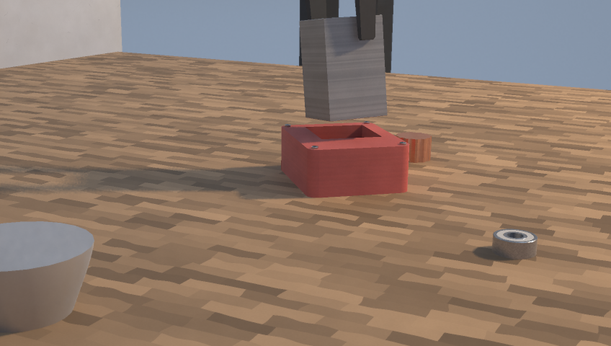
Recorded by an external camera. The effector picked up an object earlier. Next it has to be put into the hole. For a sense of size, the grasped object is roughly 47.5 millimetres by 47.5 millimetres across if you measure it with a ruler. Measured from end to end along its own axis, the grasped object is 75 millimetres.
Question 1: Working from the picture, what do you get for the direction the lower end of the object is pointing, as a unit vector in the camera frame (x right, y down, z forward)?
[0.07, 0.99, 0.16]
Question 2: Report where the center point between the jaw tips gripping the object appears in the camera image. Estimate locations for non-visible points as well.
[342, 41]
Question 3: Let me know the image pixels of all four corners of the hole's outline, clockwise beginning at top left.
[305, 127], [362, 124], [382, 136], [321, 139]
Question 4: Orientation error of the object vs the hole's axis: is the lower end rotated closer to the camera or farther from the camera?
Closer
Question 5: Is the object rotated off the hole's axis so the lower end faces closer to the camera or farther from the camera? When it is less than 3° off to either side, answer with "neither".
Closer
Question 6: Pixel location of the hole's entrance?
[342, 131]
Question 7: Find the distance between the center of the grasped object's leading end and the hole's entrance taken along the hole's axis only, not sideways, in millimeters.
14 mm
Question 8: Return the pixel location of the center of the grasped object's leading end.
[345, 116]
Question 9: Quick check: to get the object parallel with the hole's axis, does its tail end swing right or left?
Right
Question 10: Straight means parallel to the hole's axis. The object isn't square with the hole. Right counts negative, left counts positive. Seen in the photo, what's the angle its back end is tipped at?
5°
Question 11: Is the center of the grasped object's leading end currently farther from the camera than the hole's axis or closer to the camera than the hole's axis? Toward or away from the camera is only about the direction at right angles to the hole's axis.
Closer
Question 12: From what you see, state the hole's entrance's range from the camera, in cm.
68.7 cm
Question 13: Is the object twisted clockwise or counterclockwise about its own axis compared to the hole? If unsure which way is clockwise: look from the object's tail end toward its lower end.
Counterclockwise
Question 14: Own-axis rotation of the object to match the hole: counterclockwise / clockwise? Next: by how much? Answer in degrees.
Clockwise, 8°
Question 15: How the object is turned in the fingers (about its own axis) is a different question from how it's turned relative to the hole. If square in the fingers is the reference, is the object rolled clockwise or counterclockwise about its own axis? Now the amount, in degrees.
Clockwise, 16°
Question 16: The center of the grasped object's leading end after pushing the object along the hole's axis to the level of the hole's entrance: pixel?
[345, 134]
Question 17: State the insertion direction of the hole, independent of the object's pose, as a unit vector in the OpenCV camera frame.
[-0.01, 0.97, 0.25]
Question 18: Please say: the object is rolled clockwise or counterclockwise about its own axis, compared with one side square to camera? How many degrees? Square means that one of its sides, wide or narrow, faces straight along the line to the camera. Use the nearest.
Counterclockwise, 25°
